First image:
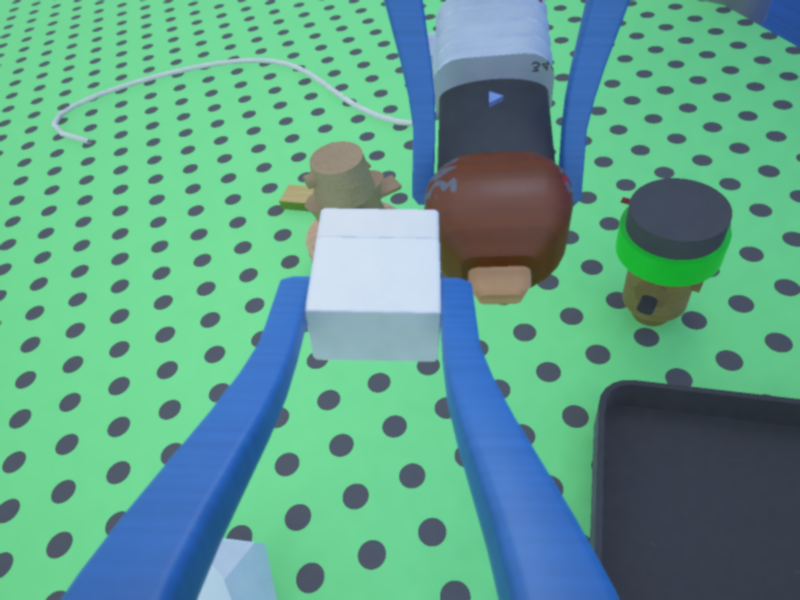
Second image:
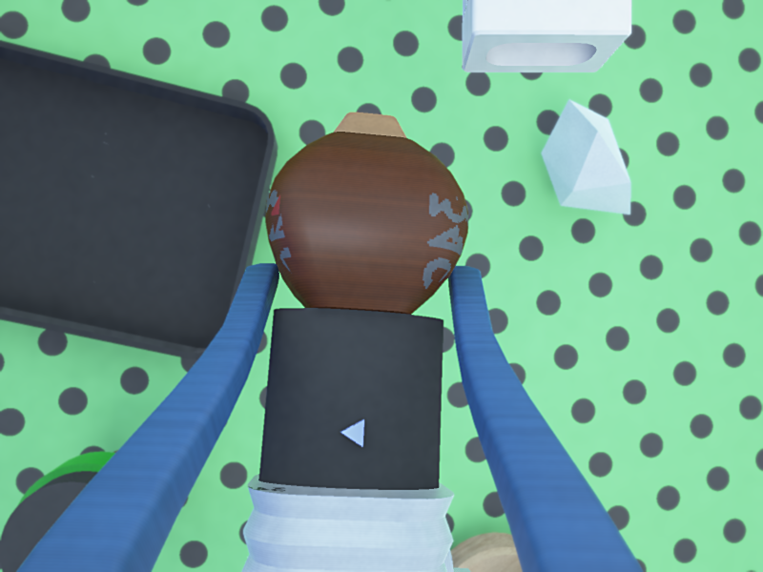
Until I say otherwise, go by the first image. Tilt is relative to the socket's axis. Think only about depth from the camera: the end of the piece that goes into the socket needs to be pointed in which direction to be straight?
Toward the camera

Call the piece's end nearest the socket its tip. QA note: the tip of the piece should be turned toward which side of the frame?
Right

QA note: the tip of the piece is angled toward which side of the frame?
Left

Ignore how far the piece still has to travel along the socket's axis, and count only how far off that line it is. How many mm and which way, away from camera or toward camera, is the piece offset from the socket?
23.4 mm away from the camera.

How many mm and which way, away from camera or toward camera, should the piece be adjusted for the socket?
23.4 mm toward the camera.

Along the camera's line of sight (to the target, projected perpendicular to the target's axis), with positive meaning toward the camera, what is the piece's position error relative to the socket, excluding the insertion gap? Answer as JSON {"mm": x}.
{"mm": -23.4}

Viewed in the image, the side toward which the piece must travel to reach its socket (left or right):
Left
